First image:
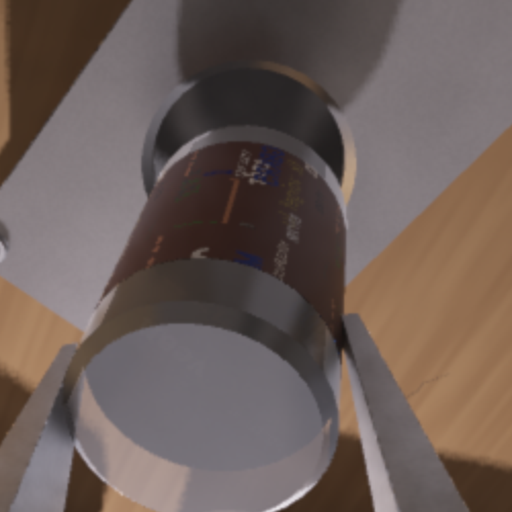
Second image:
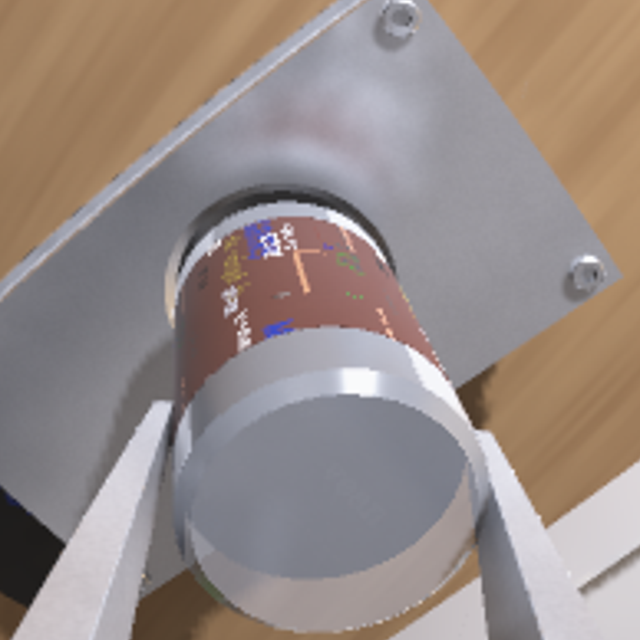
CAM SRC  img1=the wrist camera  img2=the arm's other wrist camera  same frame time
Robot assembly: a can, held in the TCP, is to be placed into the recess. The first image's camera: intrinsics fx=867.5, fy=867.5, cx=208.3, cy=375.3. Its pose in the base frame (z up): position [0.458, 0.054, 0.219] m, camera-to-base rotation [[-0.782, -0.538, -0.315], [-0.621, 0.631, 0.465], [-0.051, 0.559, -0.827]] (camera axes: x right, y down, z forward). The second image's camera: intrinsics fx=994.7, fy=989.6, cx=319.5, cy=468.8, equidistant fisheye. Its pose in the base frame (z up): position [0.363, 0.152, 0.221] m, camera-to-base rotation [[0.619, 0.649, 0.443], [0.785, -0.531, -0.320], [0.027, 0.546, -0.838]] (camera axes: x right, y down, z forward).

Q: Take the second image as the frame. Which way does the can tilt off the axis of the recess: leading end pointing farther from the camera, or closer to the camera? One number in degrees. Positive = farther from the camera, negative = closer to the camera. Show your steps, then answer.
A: If it were straight, the can would be seen about 23° from end-on
It's seen about 23° from end-on
Its back end leans 23 - 23 = 0°
So: 0
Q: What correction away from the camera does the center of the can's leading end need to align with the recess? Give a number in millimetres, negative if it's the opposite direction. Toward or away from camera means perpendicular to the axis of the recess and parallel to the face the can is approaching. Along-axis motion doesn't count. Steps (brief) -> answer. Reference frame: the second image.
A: The second image: leading end at [283, 302], recess at [281, 294]
The first image: leading end at [248, 217], recess at [248, 170]
Let g be the gap along the axis, d the offset away from the second image's camera, and s the offset to the right in the second image
s ≈ 0.5 mm
In the second image it looks 1.4 mm out along the axis: 0.39 g + 0.92 d = 1.4
In the first image it looks 8.7 mm out along the axis: 0.35 g - 0.91 d + 0.2 s = 8.7
Solving: g = 13.6 mm, d = -4.2 mm
So: +4.2
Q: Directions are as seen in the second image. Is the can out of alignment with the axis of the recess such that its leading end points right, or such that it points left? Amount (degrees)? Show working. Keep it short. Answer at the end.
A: Leading end at [283, 302]
50 mm back along its center line: [320, 453]
If it were straight, that would be at [282, 458]
The difference has a component of 38.2 px right
At about 7.86 px/mm, that's 38.2 / 7.86 = 4.9 mm
Its back end leans asin(4.9 / 50) = 6° that way, so its leading end points left
So: left, 6°
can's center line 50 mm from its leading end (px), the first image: [211, 365]
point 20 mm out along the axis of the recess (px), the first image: [246, 210]
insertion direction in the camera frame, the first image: [0.05, -0.56, 0.83]
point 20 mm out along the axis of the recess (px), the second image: [280, 340]
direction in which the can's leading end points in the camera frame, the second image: [-0.12, -0.53, 0.84]
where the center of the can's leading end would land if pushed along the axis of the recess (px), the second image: [284, 273]
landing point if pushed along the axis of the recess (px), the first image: [249, 190]
